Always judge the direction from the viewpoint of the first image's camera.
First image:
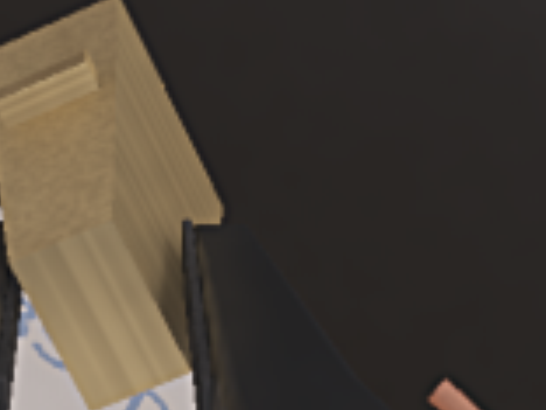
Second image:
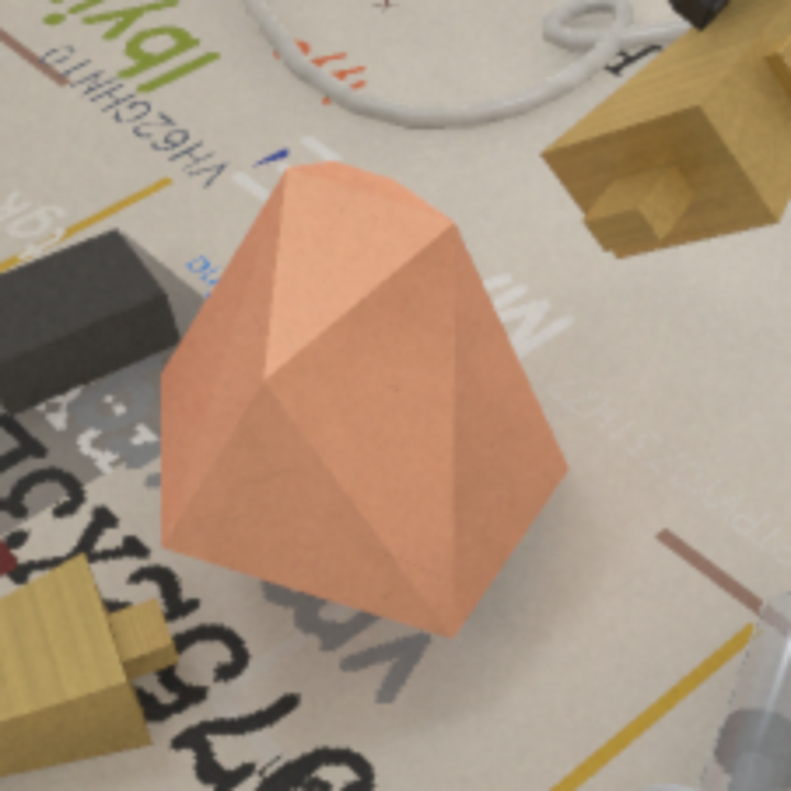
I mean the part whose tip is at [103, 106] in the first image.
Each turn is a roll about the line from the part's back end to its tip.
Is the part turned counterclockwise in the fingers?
yes
